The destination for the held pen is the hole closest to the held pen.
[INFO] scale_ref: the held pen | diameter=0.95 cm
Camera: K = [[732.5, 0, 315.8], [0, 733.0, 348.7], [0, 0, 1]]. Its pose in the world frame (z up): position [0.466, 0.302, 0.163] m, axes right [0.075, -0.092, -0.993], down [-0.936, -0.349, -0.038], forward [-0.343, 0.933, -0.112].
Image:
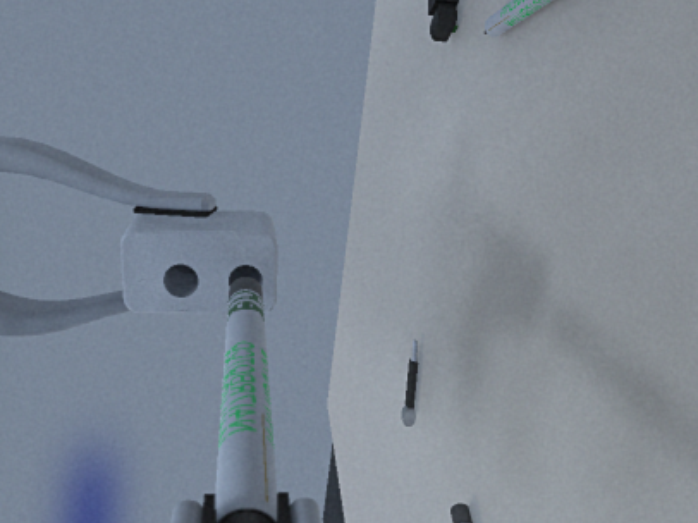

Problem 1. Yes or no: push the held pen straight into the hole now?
Yes. It's lined up and straight, so push it straight in.
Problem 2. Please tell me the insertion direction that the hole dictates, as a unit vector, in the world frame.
[0.03, 1.00, 0.00]
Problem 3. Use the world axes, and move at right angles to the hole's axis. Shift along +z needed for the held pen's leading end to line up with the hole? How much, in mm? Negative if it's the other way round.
0.0
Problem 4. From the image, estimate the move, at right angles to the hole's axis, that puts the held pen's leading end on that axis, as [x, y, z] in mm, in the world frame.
[-0.3, 0.0, 0.0]
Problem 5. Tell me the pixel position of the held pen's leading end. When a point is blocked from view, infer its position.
[245, 291]
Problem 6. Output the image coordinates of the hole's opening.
[245, 281]
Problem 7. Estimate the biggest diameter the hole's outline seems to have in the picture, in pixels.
35
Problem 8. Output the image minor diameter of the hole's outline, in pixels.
33
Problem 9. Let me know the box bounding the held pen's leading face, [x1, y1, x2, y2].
[232, 279, 258, 304]
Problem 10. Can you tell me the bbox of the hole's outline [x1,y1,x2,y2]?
[228, 265, 262, 297]
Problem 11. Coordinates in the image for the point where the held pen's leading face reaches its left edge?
[232, 291]
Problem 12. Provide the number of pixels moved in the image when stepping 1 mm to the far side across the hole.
3.2
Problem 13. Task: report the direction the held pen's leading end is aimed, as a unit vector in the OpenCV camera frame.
[-0.09, -0.38, 0.92]
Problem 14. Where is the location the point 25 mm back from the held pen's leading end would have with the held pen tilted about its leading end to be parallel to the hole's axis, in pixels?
[245, 322]
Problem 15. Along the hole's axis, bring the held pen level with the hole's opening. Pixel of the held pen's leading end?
[245, 280]
